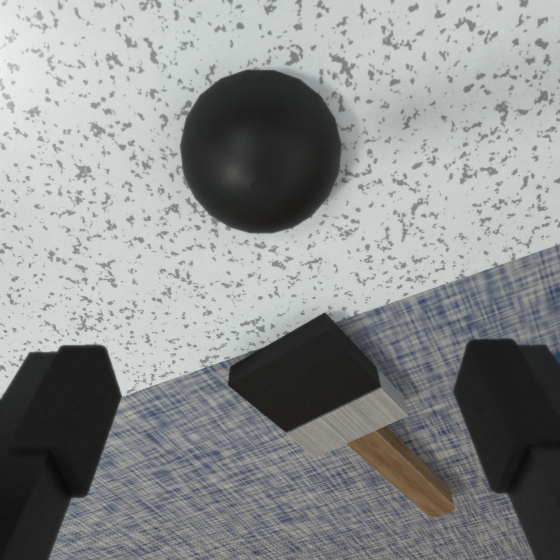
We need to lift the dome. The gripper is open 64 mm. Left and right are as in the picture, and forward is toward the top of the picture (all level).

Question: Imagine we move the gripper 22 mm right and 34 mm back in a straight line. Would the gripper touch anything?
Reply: No
